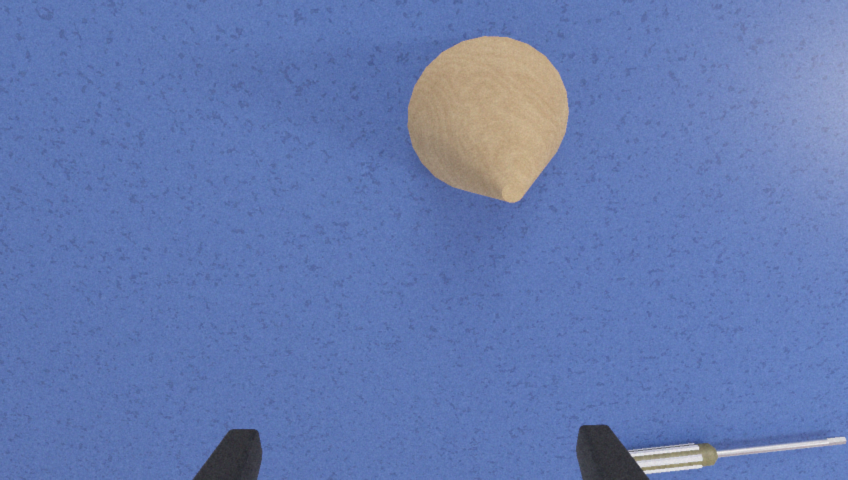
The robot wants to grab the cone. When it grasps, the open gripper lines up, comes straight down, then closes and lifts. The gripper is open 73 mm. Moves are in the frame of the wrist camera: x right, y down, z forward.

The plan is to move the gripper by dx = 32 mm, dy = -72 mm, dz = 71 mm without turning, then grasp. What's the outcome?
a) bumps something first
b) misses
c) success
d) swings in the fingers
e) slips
c

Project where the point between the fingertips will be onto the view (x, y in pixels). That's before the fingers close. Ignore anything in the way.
[513, 164]

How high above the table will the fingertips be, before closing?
53 mm
